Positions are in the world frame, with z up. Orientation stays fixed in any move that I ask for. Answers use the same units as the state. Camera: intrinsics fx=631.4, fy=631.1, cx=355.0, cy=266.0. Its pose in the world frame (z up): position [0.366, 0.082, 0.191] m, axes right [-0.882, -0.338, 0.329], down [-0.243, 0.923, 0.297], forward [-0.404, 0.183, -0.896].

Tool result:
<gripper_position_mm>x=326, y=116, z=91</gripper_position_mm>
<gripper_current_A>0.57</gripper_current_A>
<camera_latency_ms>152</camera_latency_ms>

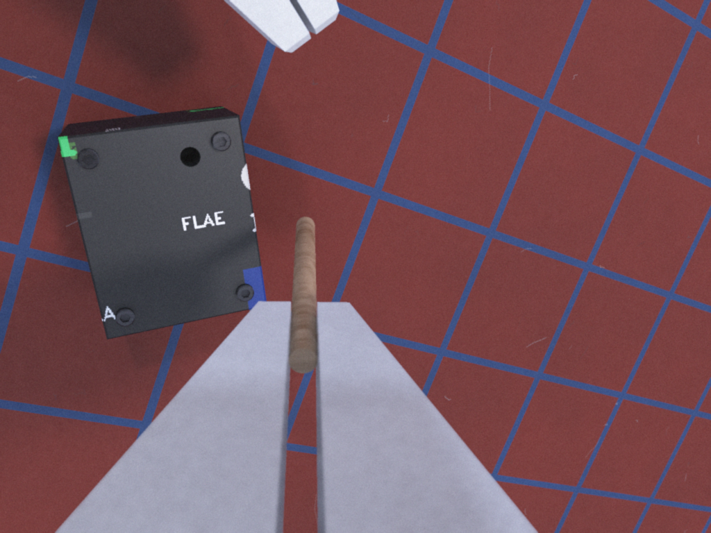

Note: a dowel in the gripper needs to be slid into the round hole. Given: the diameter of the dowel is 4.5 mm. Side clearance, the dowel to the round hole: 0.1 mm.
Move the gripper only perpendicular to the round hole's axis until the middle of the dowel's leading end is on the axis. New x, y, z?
x=355, y=110, z=91
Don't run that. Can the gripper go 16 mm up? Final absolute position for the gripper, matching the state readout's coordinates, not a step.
x=326, y=116, z=107
